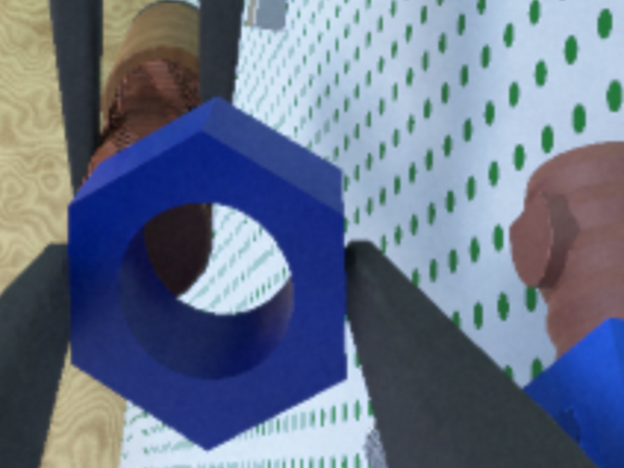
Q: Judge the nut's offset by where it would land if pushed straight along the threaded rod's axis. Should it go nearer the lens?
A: No

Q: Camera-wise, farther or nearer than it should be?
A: Nearer

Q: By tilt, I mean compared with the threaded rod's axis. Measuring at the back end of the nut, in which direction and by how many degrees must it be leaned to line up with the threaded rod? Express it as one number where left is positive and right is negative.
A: -7°

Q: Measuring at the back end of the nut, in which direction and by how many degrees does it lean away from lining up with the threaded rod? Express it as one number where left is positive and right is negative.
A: +7°

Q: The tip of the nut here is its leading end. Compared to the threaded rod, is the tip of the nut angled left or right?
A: Right.

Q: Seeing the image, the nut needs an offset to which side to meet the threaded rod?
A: The left

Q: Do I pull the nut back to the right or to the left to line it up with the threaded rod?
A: left
